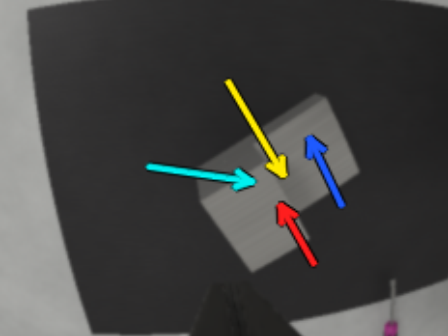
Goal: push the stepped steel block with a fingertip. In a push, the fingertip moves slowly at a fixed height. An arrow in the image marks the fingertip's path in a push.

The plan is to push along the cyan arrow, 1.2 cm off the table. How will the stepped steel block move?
It slides along with almost no turn.
